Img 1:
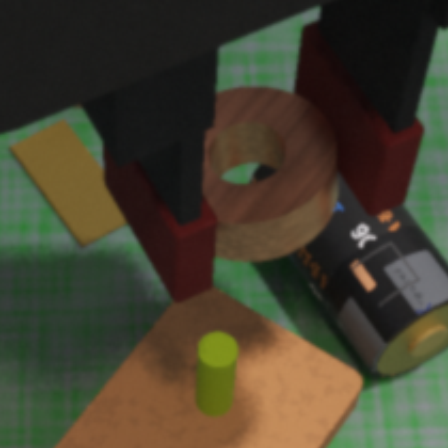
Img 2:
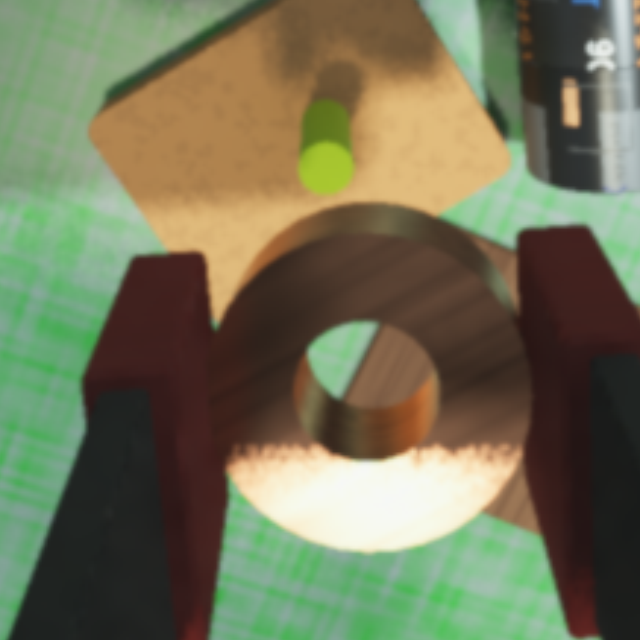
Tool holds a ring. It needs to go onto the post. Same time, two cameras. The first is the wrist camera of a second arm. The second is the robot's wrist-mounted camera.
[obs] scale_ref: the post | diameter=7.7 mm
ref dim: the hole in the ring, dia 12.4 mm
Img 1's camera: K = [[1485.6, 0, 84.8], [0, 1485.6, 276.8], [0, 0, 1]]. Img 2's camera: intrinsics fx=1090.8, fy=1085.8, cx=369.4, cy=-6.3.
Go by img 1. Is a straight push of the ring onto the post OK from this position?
Not yet. Swing the ring's rear end 8 degrees right and 3 degrees towards the camera, pivoting on its leading end. Move the ring 0.0035 m left and 0.0023 m towards the camera. Then push it straight on.
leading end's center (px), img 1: (251, 192)
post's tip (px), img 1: (217, 349)
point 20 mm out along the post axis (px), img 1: (222, 297)
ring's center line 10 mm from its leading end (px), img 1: (247, 154)
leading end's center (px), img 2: (372, 344)
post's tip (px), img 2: (326, 168)
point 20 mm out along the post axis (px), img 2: (326, 224)
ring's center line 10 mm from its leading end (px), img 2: (366, 391)
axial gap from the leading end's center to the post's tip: 0.0504 m
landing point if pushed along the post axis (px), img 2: (356, 166)
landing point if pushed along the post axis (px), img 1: (236, 340)
